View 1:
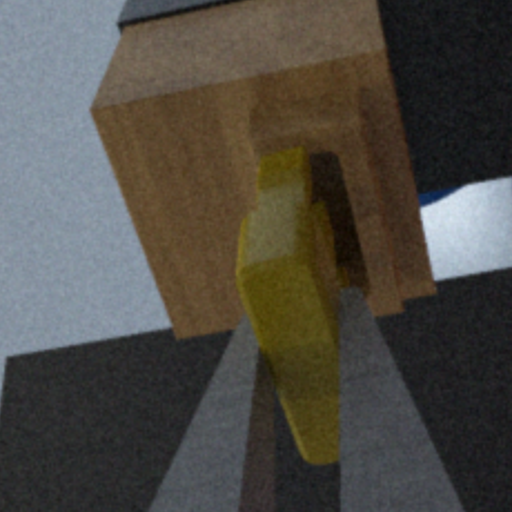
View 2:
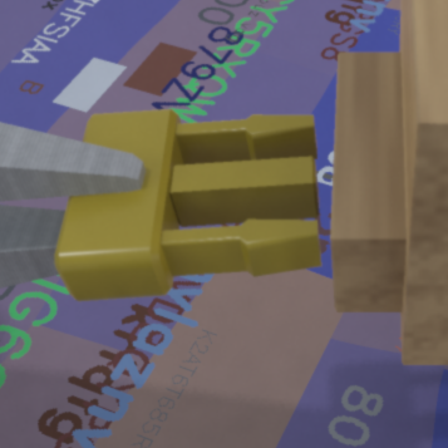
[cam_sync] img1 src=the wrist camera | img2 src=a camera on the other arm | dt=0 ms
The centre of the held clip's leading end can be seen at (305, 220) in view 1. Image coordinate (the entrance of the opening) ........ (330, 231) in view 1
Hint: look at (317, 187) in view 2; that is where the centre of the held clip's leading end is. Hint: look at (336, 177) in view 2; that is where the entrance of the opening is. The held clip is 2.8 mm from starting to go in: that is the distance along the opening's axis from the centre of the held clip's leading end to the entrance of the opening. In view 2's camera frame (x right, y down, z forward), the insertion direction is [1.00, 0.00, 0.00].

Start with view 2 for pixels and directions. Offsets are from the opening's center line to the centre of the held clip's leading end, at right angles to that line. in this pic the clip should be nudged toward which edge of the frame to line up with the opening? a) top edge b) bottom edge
a
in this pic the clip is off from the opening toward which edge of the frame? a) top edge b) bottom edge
b
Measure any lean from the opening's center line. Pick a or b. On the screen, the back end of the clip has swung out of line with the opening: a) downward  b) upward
a
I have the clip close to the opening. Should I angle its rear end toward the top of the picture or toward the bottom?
Top
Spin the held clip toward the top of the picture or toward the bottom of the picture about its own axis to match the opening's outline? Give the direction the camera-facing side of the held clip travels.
down
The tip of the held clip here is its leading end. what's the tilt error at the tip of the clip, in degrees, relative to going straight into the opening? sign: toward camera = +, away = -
-2°
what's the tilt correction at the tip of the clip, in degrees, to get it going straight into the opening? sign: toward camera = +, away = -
+2°
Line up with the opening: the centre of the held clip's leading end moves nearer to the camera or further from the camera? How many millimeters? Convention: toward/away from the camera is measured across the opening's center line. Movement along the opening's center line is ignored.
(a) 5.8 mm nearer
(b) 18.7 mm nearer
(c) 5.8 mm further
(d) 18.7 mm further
c
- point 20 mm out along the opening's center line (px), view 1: (333, 306)
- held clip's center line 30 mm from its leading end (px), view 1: (308, 330)
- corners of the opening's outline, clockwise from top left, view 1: (282, 160), (336, 149), (373, 297), (324, 306)
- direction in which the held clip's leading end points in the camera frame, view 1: [0.01, -0.39, 0.92]
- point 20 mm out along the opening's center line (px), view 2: (218, 177)
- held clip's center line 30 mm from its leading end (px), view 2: (132, 199)
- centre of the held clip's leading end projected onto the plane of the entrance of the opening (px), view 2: (334, 187)
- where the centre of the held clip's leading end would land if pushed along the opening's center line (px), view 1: (305, 211)
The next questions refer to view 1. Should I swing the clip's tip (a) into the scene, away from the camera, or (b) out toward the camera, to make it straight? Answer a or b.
b
